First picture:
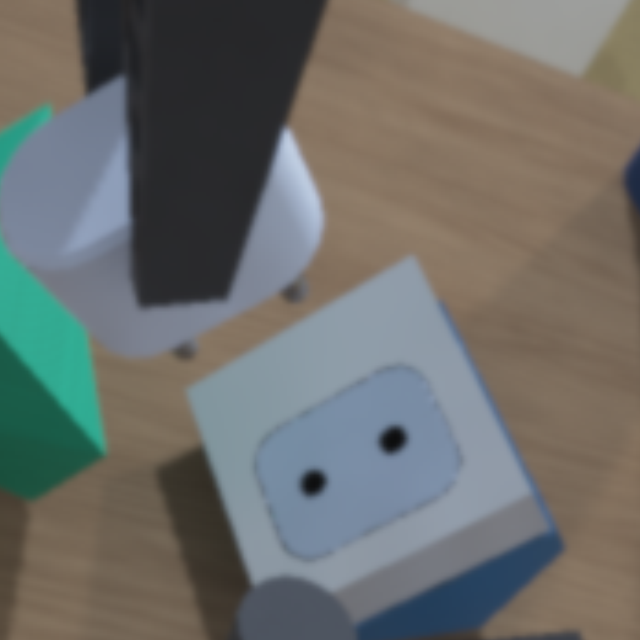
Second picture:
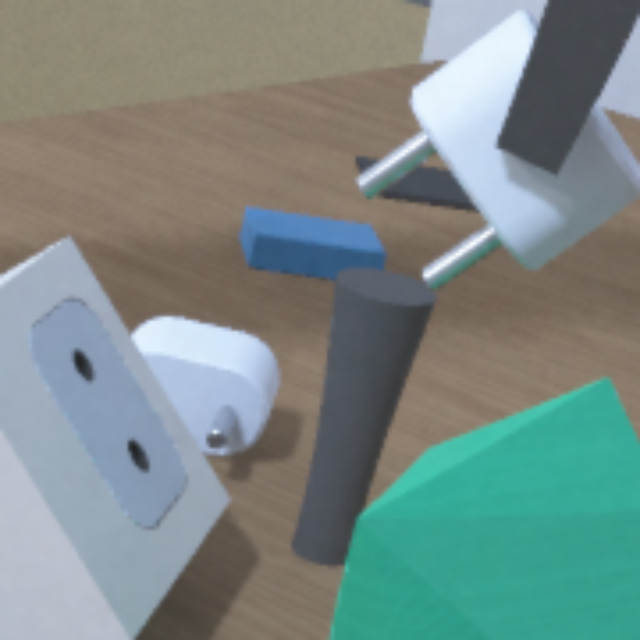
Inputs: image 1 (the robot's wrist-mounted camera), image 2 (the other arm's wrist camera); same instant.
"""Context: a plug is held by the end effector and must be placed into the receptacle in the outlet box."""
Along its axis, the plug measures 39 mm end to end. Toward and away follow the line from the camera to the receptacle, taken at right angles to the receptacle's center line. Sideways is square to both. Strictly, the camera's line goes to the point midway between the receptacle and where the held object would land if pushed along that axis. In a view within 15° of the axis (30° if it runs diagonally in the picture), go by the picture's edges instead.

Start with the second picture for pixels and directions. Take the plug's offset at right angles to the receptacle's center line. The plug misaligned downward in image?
No
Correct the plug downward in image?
Yes
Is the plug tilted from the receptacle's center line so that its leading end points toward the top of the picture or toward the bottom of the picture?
down
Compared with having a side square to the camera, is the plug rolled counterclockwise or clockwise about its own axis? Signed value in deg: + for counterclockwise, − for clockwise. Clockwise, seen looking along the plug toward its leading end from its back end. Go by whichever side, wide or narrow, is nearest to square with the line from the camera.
5.4
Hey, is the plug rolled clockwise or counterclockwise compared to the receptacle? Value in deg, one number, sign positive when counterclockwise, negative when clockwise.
-1.0
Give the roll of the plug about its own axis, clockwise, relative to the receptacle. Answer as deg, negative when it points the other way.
1.0
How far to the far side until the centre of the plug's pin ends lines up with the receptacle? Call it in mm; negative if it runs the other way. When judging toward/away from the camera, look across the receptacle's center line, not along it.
-3
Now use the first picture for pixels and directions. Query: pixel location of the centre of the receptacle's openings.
x=352, y=461
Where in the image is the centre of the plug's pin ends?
x=241, y=321
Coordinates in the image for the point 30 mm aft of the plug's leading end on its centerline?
x=156, y=199
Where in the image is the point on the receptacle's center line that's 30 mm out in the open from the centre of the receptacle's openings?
x=296, y=397
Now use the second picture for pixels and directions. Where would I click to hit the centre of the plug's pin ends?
x=395, y=236
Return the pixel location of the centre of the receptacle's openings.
x=111, y=410
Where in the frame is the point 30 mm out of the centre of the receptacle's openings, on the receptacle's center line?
x=252, y=334
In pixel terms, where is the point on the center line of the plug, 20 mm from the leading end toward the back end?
x=492, y=167
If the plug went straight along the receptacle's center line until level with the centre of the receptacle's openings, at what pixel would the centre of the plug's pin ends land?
x=110, y=395
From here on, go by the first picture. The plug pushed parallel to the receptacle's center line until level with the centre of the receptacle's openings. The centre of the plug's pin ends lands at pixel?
x=366, y=469
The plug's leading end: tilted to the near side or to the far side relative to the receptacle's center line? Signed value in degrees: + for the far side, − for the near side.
4.3
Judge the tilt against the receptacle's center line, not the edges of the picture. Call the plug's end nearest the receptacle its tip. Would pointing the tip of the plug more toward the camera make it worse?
No
